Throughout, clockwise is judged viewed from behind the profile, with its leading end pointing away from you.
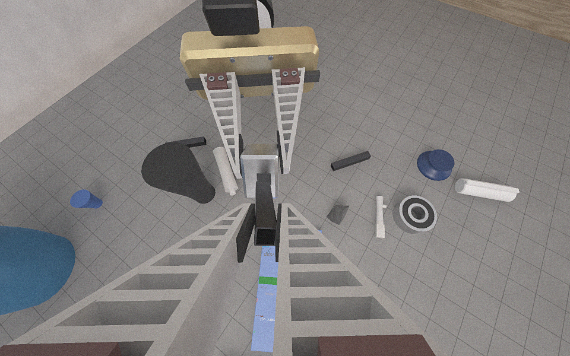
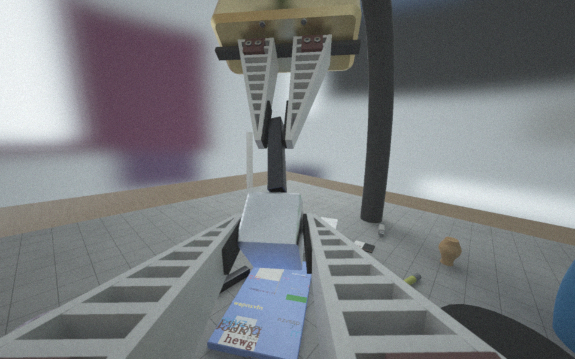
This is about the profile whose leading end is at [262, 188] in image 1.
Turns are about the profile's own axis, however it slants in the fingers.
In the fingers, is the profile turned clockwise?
yes
